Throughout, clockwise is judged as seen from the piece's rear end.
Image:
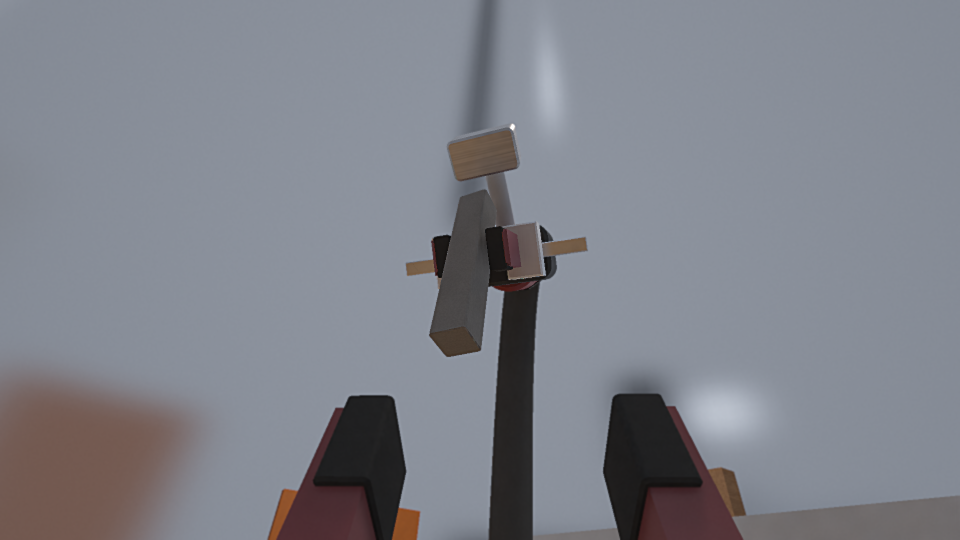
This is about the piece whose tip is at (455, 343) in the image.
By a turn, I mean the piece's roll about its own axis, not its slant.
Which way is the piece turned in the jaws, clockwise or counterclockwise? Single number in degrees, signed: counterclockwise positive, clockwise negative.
-9
